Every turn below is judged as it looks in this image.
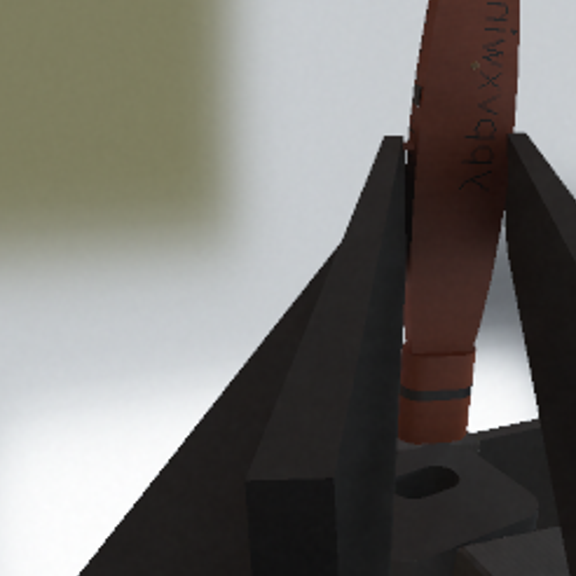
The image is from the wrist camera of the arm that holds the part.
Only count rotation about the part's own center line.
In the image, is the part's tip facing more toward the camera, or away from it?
away
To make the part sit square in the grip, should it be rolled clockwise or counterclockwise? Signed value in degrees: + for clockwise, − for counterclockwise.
+17
